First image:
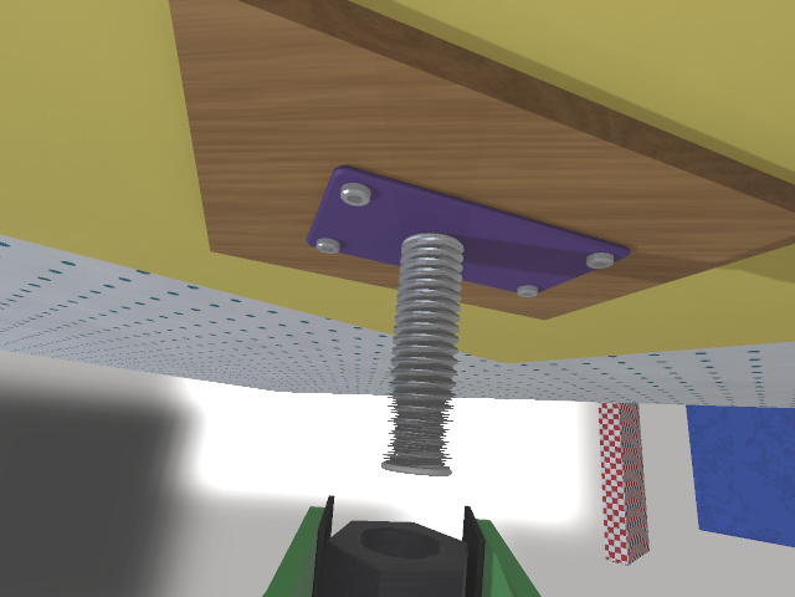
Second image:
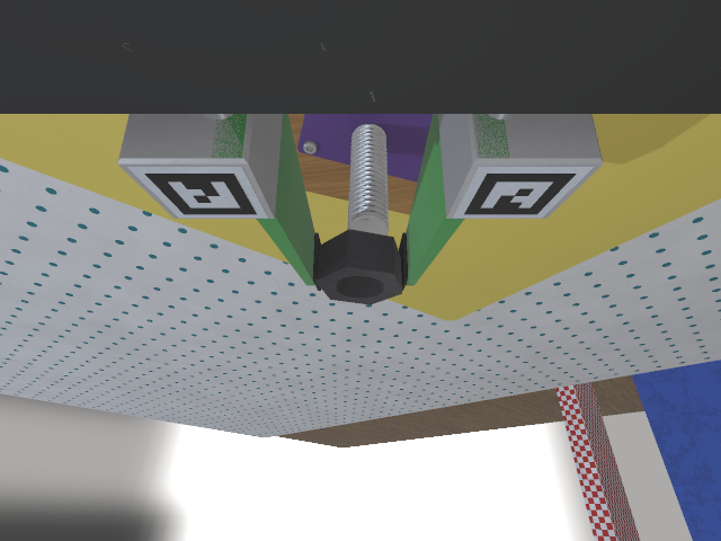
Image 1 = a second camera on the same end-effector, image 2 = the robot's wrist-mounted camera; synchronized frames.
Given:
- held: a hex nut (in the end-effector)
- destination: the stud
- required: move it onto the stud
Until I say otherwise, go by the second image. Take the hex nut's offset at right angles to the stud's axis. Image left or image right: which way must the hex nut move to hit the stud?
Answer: Image right
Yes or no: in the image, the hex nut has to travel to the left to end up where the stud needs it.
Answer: No
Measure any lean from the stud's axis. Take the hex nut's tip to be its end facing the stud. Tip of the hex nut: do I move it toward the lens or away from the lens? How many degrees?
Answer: Away from the lens, 5°
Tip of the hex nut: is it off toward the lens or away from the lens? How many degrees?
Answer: Toward the lens, 5°
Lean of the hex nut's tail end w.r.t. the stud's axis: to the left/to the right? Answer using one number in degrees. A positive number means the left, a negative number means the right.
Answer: 1
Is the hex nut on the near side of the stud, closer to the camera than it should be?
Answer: Yes
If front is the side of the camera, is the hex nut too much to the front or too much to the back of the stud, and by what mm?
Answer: Too much to the front, 4.1 mm.
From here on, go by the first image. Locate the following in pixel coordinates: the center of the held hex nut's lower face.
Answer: (400, 541)
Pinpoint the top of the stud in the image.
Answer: (415, 471)
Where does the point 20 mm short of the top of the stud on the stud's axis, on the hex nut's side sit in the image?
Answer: (407, 578)
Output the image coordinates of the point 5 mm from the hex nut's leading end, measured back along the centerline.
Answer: (397, 570)
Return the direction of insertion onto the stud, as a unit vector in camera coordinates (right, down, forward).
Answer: [0.09, -0.95, 0.30]
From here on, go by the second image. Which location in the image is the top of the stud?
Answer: (368, 230)
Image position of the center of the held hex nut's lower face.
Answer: (361, 252)
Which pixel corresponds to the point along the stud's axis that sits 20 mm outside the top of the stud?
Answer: (367, 276)
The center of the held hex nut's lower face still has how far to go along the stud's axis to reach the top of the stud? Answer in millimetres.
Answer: 12.6 mm
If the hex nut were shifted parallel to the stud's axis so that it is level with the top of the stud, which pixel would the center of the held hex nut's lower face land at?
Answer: (361, 223)
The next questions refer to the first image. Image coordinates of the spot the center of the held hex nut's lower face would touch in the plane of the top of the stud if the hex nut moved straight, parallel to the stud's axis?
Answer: (405, 472)
